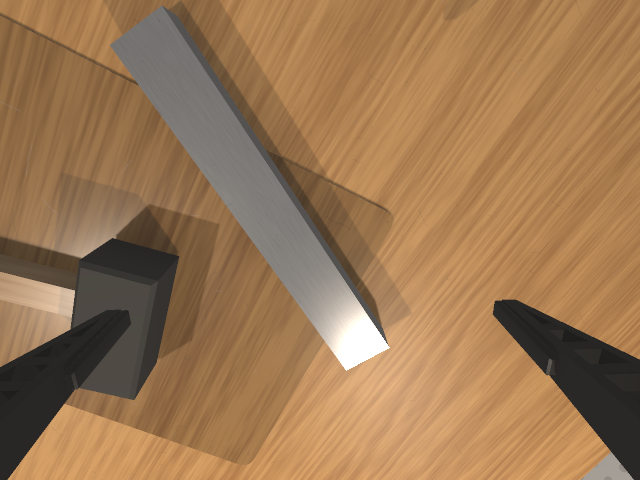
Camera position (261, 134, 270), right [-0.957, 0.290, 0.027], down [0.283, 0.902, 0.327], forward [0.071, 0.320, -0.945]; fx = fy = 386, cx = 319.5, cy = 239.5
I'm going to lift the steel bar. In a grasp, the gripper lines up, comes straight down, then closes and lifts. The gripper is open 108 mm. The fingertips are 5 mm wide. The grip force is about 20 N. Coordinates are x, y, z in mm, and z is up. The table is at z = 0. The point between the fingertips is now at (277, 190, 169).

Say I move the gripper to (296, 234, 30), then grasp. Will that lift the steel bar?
No.

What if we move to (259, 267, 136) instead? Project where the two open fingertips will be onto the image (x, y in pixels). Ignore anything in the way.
(280, 414) and (525, 407)

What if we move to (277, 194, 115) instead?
(189, 260) and (438, 254)
